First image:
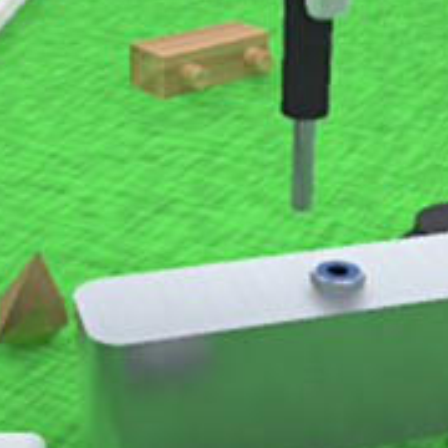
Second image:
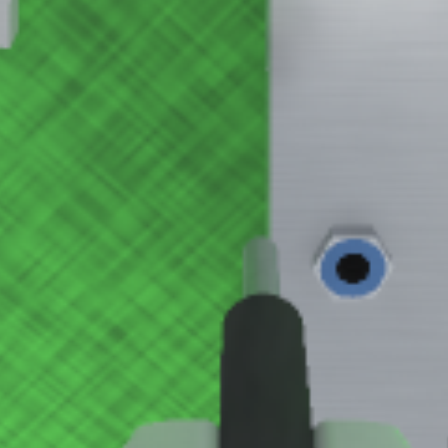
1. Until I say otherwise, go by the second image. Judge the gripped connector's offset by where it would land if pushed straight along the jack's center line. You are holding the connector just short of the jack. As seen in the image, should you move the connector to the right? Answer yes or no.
Yes
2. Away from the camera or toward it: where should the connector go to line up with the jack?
Away from it
